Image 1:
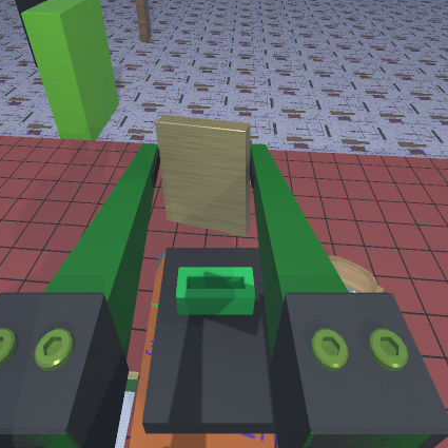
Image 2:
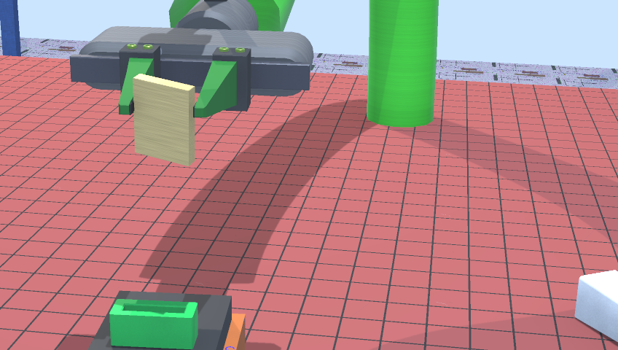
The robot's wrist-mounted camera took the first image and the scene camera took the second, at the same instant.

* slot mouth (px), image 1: (215, 281)
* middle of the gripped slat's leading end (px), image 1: (207, 223)
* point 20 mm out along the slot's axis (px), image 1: (215, 257)
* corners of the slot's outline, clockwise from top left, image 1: (187, 275), (243, 275), (244, 287), (186, 287)
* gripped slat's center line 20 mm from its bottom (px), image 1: (204, 172)
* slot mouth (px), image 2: (154, 308)
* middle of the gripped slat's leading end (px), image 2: (164, 157)
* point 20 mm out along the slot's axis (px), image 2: (152, 268)
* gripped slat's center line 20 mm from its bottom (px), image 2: (164, 117)
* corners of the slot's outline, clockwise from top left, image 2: (125, 303), (185, 306), (183, 312), (121, 309)
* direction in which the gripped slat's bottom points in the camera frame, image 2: [-0.05, 0.87, 0.48]
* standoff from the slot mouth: 66.8 mm
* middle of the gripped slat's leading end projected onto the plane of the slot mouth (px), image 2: (168, 290)
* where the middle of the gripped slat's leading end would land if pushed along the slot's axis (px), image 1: (209, 322)
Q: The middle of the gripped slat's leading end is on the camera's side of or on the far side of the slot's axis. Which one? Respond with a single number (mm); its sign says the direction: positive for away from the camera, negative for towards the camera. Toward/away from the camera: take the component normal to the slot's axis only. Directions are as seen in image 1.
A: -19.2
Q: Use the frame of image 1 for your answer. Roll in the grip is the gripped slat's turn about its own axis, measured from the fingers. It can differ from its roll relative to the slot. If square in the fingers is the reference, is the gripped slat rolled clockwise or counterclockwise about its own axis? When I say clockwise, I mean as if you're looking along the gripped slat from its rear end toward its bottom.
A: clockwise
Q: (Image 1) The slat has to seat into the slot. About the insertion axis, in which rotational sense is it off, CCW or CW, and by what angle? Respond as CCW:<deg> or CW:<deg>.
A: CW:19.3
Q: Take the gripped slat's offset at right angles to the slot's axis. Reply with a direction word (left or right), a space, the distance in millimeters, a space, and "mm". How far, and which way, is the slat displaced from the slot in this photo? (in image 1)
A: left 3.0 mm
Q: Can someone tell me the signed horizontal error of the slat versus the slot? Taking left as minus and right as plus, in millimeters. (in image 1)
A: -3.0 mm
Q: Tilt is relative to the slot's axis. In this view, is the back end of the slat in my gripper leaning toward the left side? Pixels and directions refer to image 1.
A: Yes
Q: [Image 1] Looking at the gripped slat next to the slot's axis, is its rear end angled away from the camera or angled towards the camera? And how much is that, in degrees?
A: 9.8° away
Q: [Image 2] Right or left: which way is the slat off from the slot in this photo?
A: It's off to the right.
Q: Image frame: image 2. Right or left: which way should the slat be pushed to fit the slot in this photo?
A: It should be pushed to the left.
